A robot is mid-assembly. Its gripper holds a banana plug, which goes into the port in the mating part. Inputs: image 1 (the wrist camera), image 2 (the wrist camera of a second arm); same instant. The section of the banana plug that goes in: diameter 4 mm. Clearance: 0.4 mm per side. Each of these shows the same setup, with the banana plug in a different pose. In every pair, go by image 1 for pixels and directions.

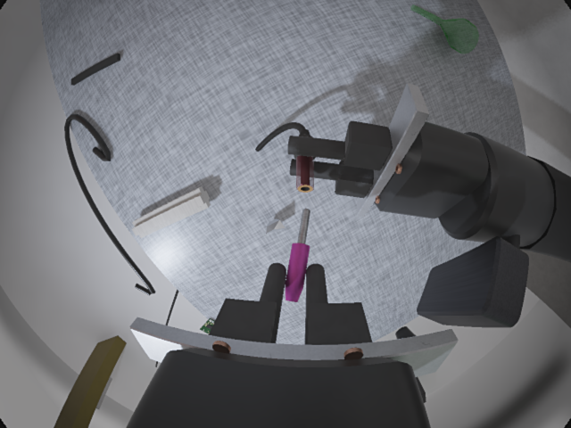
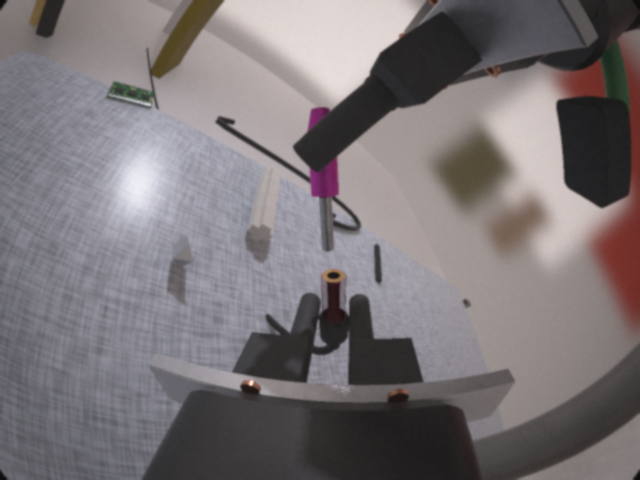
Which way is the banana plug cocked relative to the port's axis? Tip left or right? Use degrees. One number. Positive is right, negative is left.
8

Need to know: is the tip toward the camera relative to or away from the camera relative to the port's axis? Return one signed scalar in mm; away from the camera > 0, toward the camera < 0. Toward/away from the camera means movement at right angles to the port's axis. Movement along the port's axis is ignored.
1.7

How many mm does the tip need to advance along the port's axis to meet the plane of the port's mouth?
10.5 mm

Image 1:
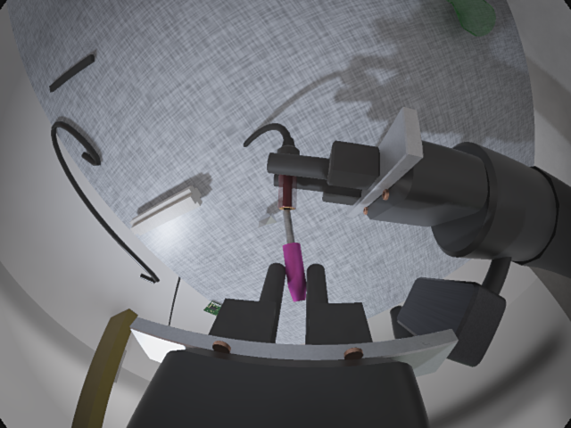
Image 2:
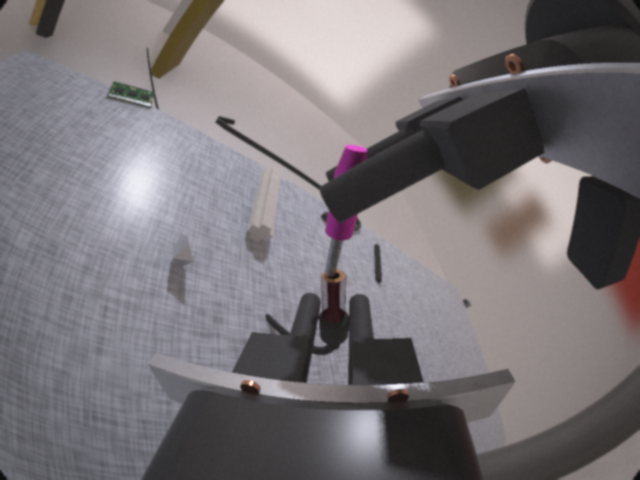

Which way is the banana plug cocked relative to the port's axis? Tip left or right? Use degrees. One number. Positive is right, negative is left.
-9

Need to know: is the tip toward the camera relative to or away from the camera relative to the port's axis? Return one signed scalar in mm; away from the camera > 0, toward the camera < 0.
1.3

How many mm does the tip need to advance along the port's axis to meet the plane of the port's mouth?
0.5 mm

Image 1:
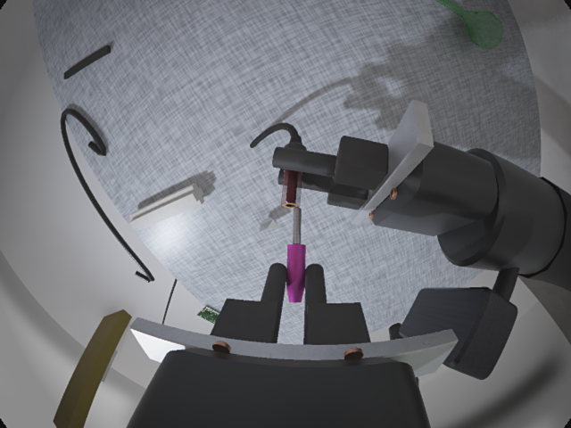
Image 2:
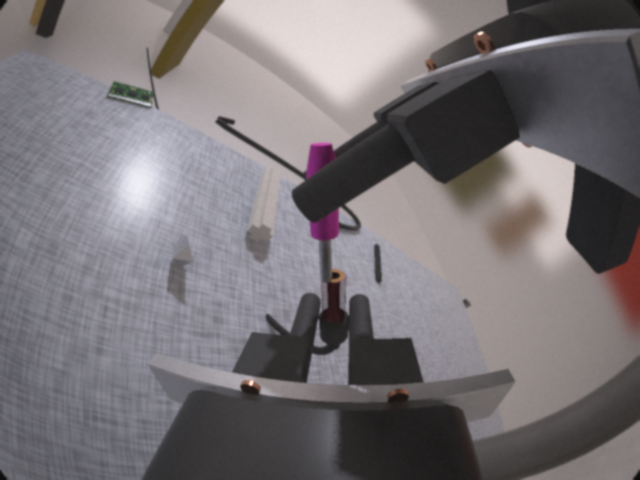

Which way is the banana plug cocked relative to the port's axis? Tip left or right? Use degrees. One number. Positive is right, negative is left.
-3

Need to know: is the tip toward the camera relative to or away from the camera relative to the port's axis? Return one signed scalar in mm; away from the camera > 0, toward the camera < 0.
2.0

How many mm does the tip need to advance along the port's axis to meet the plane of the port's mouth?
0.2 mm

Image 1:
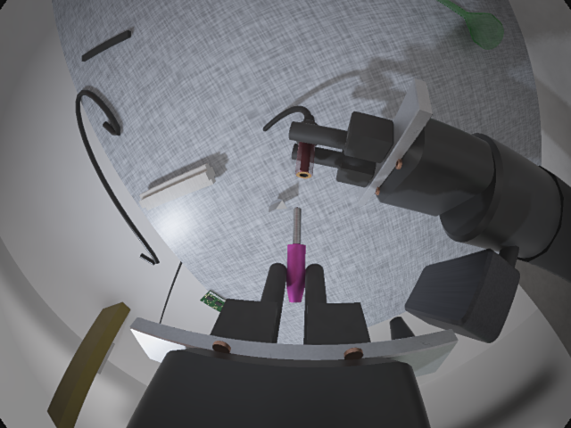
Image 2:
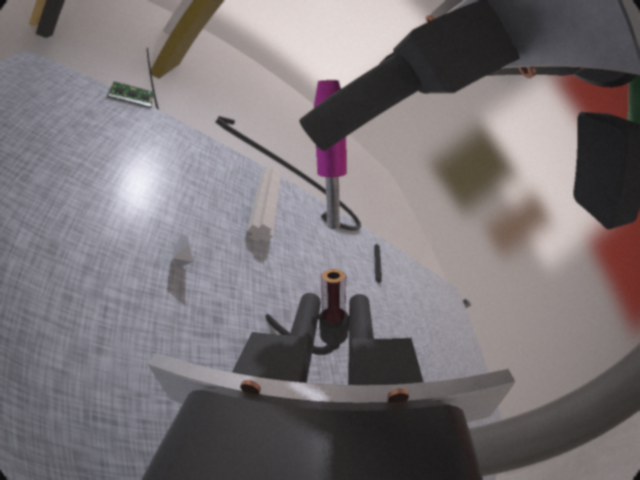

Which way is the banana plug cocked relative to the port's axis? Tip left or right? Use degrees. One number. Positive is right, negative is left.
-5

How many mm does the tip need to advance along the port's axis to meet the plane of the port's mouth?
17.6 mm

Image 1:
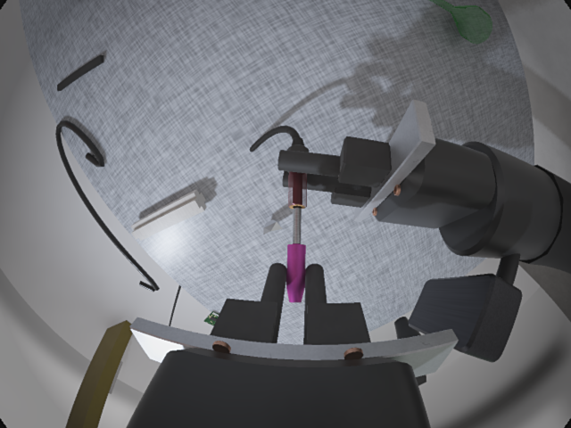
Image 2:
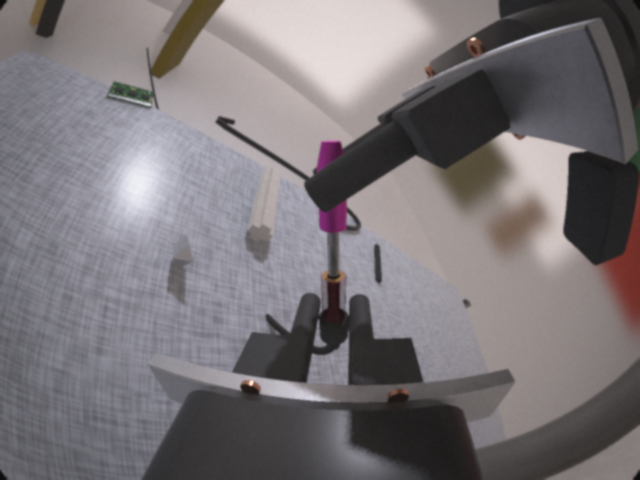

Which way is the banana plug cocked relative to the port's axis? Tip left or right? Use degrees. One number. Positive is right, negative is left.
0

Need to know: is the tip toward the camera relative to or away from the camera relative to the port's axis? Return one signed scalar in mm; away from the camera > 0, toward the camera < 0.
0.0

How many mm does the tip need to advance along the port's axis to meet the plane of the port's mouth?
0.4 mm

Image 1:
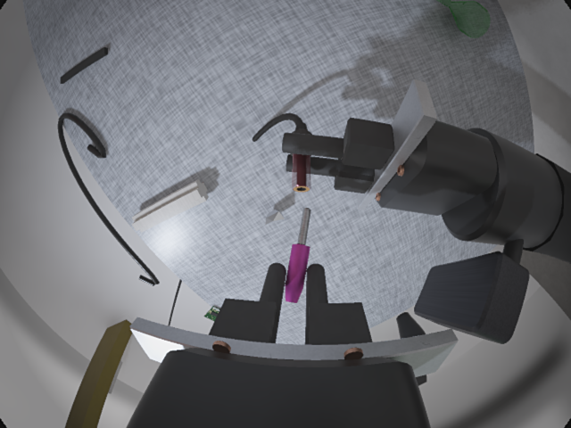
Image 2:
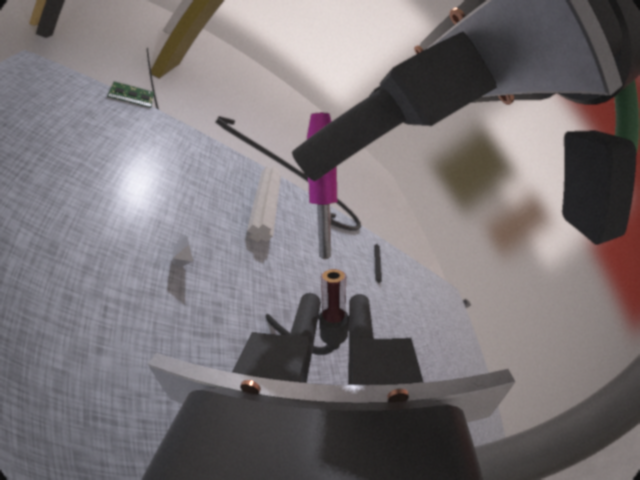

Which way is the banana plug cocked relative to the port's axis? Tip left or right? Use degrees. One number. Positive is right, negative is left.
8

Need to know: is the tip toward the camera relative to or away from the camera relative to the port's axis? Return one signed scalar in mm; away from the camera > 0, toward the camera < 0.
2.4

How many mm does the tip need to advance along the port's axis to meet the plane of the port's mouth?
8.9 mm
